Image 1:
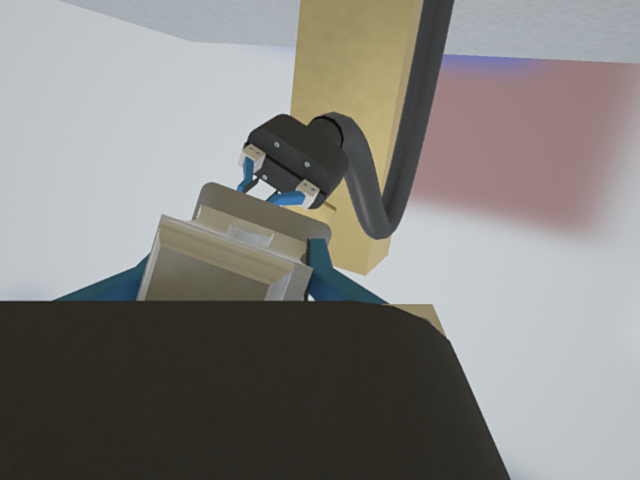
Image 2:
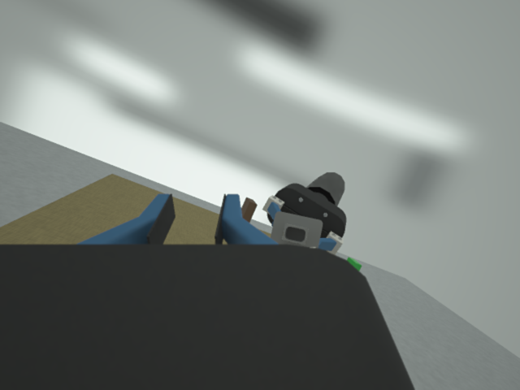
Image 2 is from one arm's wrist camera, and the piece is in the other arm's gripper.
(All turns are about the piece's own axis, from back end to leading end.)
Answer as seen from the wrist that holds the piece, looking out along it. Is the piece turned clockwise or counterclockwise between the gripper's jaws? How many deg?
20 degrees clockwise
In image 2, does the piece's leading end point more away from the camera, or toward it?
Toward
